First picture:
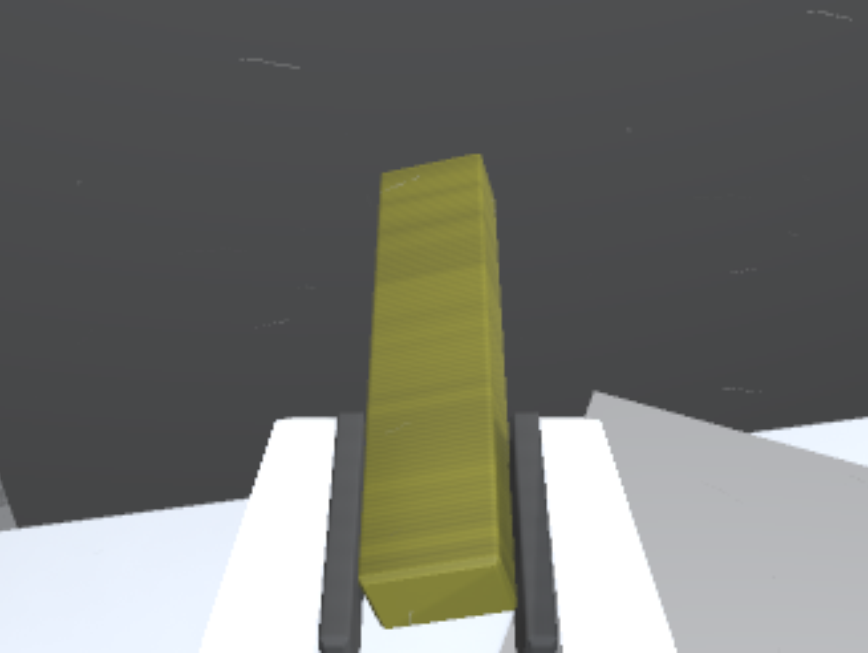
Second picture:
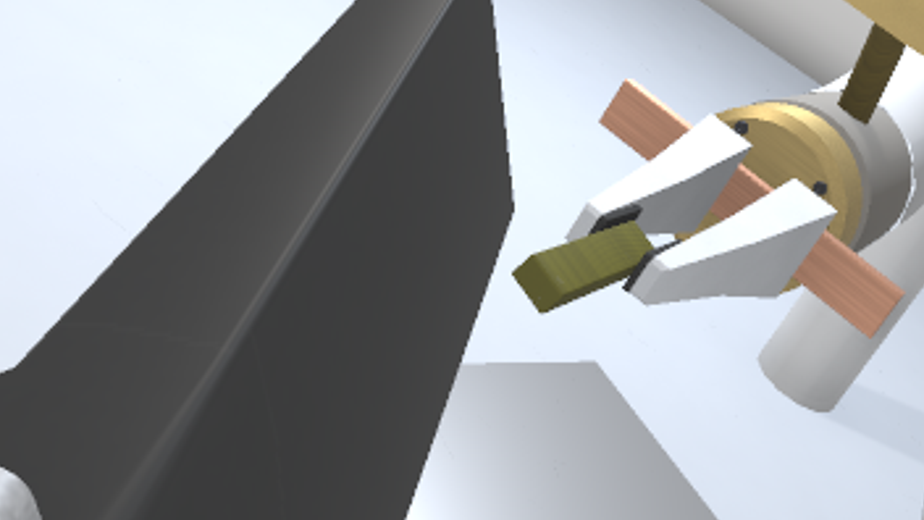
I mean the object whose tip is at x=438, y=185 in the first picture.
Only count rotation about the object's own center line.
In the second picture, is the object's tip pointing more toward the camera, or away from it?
toward

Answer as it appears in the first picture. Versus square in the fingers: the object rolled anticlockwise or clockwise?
anticlockwise
